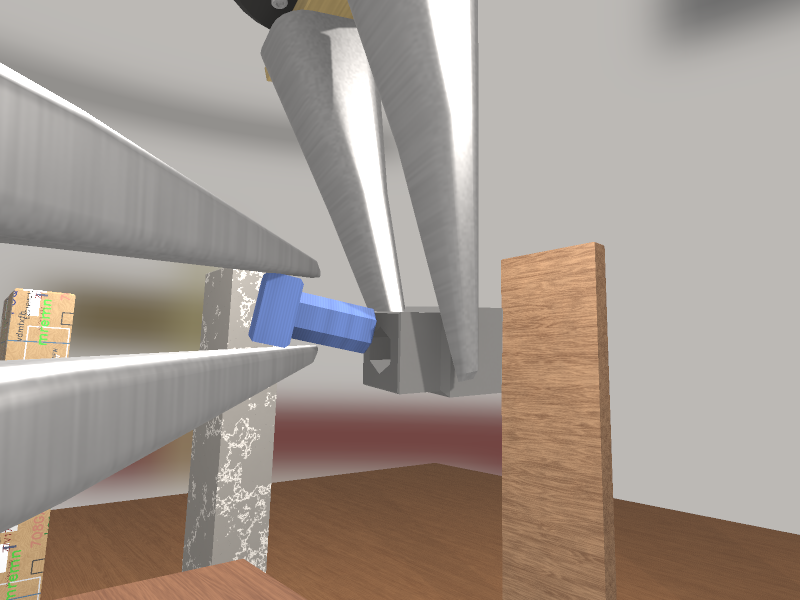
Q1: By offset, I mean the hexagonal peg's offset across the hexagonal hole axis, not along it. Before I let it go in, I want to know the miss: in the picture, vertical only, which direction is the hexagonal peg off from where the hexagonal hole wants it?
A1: Up
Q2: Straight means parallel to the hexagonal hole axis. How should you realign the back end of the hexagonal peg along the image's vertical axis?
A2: Tilt it down
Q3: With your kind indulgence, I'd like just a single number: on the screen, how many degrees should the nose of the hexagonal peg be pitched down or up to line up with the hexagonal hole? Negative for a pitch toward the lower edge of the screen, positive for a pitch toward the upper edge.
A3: +13°
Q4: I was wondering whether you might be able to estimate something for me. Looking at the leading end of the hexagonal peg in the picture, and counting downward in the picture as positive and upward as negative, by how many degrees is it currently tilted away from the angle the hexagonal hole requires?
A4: +13°
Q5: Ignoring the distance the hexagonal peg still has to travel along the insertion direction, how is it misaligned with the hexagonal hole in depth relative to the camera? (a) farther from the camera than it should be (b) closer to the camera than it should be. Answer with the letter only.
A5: a
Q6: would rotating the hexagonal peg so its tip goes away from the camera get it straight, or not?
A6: yes
